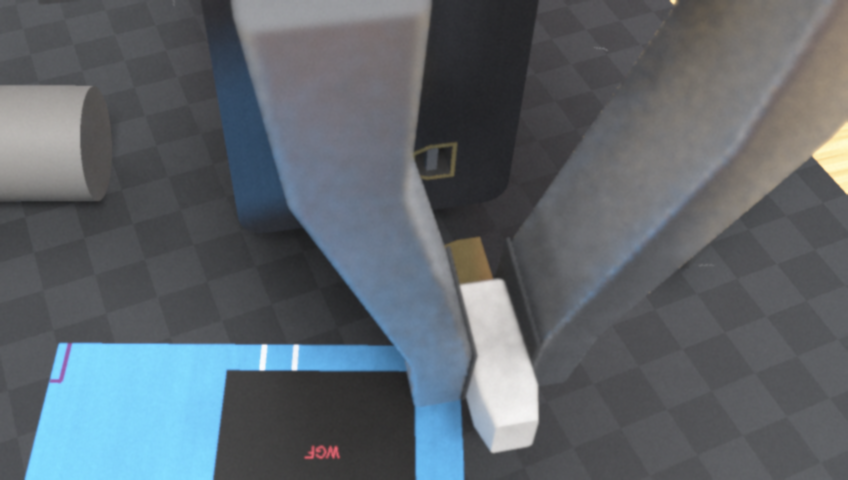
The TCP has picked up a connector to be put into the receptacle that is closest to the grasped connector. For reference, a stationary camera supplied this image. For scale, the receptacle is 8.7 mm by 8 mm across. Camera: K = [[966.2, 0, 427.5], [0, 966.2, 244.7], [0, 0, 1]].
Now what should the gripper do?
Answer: It's lined up and straight, so push it straight in.
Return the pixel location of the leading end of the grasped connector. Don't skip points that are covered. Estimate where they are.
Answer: [459, 251]
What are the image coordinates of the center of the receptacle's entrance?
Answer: [433, 162]
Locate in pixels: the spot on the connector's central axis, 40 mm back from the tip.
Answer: [513, 434]
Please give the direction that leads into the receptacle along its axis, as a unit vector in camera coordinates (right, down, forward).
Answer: [-0.21, -0.78, 0.59]
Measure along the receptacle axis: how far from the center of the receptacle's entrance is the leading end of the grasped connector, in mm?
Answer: 24 mm
